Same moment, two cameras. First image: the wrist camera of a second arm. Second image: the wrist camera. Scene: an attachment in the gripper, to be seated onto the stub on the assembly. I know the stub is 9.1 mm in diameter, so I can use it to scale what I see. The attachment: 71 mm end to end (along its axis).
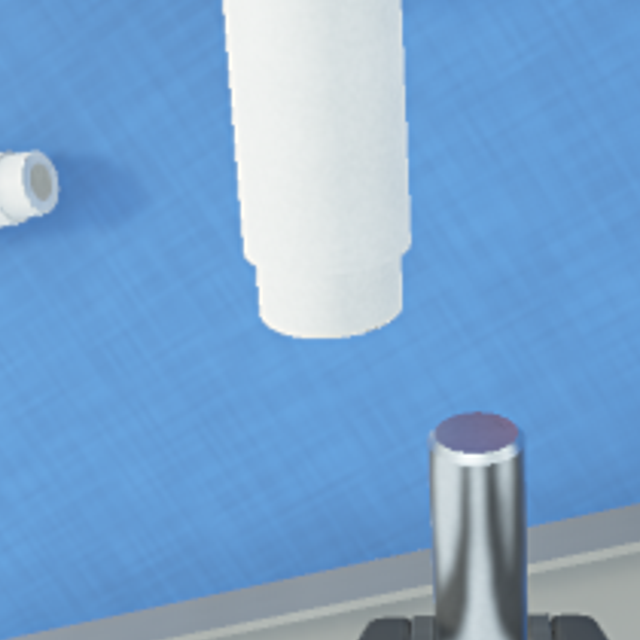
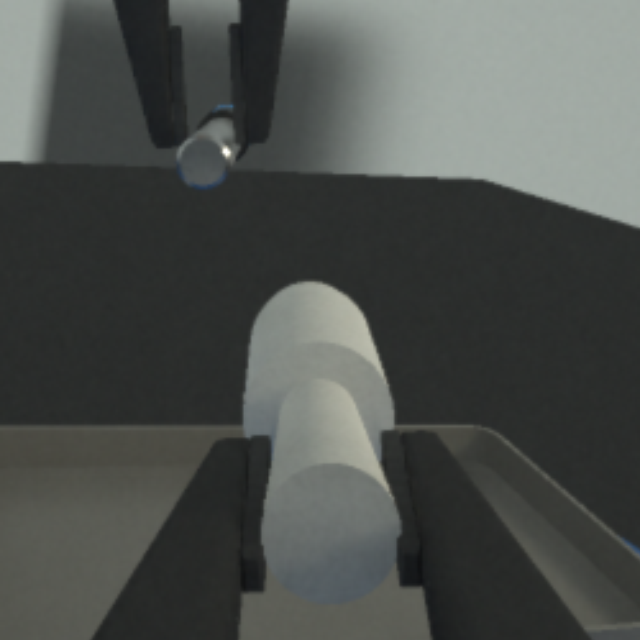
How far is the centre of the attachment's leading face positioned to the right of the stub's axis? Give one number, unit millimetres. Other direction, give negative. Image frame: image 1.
-14.2
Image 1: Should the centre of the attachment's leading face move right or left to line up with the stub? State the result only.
right
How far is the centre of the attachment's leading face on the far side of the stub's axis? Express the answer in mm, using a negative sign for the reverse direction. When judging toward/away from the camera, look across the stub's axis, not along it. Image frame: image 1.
29.8
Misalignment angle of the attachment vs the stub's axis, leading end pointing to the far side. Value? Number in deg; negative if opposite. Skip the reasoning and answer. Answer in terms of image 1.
0
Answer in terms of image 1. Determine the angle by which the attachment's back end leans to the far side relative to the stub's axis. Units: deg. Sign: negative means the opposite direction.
0
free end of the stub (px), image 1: (476, 432)
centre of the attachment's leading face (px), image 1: (332, 309)
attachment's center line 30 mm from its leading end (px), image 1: (316, 54)
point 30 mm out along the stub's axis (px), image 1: (467, 117)
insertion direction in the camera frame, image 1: [0.03, 0.96, 0.28]
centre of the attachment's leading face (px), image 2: (309, 331)
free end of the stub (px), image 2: (203, 162)
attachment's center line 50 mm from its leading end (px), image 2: (321, 447)
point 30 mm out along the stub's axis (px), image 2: (185, 183)
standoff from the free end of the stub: 0.2 mm
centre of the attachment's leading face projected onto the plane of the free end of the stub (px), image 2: (309, 330)
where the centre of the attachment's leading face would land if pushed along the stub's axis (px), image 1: (332, 310)
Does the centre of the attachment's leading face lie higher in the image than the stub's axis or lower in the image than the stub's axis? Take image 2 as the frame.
lower
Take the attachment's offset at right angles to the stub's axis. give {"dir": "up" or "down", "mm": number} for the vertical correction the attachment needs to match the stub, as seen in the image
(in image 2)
{"dir": "up", "mm": 27.9}
